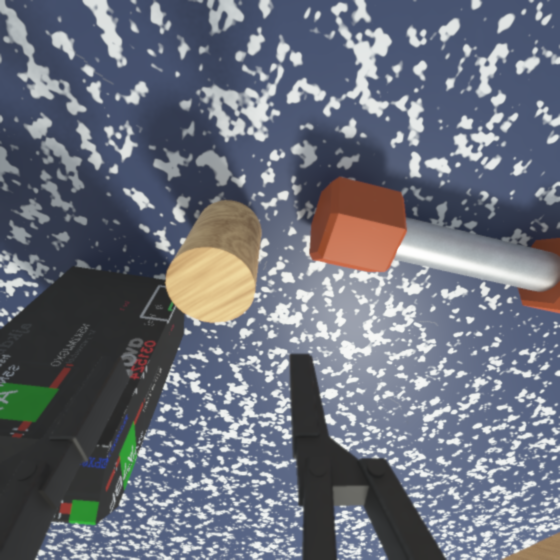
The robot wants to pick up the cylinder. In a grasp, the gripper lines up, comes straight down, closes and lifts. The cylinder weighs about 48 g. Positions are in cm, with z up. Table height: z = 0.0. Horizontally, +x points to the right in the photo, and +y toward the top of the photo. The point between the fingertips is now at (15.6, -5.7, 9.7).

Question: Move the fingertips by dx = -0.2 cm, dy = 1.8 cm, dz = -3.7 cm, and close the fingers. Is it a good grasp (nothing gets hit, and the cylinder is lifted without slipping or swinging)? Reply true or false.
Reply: true

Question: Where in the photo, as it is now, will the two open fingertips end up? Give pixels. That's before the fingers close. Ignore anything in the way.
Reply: (144, 279) and (282, 277)

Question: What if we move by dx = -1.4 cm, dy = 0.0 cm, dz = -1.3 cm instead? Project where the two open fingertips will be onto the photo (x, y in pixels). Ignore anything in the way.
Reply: (105, 344) and (254, 342)

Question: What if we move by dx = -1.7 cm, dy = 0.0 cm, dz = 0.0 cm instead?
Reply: (81, 367) and (244, 365)

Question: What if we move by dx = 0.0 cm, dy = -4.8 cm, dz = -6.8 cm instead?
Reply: (187, 341) and (284, 340)

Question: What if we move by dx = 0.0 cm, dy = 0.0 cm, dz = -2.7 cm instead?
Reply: (150, 322) and (287, 320)

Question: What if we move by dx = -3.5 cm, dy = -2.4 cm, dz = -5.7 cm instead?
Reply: (115, 324) and (224, 322)

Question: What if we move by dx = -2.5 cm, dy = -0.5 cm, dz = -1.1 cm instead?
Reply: (80, 355) and (229, 353)

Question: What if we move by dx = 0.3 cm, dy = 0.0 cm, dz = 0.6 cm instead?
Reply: (127, 379) and (297, 377)
